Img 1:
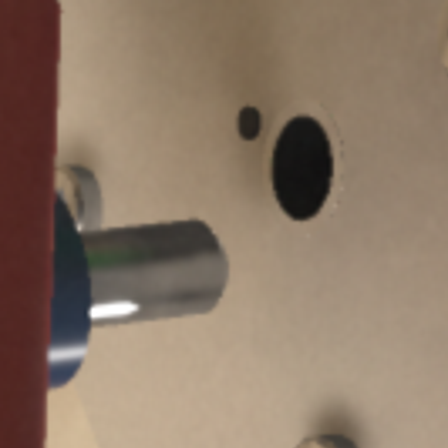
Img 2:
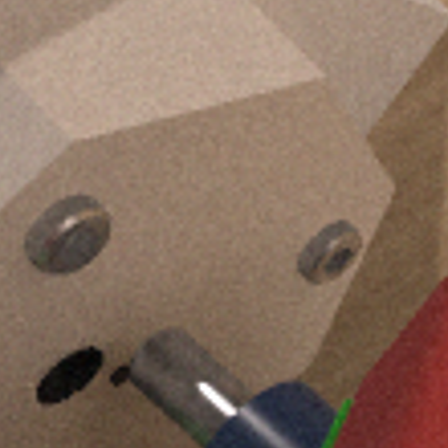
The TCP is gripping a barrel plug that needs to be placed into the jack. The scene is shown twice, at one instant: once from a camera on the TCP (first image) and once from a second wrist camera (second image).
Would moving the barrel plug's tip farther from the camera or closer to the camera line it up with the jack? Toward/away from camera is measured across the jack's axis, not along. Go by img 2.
farther
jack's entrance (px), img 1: (302, 168)
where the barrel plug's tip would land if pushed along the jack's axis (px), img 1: (270, 265)
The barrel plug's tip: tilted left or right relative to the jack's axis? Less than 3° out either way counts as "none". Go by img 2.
left
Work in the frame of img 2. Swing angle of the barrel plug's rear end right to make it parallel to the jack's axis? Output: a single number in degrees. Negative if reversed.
-5
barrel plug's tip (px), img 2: (151, 351)
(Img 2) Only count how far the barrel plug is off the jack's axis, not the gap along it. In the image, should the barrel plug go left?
Yes
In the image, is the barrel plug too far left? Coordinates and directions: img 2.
No
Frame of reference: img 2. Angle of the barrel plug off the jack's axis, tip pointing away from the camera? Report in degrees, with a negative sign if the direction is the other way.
+4
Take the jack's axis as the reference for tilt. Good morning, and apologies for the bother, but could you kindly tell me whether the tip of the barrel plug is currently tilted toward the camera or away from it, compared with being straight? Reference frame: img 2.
Away
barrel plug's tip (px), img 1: (211, 265)
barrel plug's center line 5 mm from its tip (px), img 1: (135, 274)
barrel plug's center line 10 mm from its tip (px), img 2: (244, 435)
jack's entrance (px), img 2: (70, 375)
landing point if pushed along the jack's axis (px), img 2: (115, 313)
